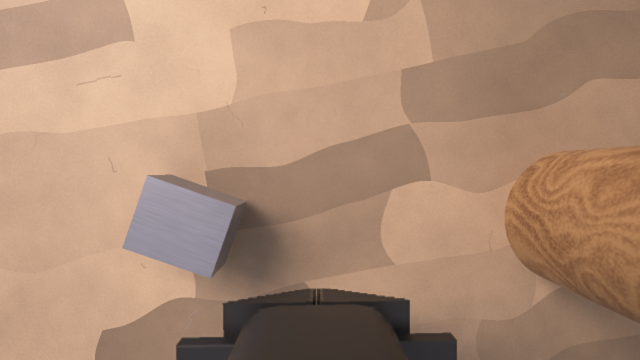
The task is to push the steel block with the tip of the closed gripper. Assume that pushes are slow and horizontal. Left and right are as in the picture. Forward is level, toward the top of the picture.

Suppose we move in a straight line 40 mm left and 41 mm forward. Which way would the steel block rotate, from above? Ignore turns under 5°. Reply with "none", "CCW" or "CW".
CCW
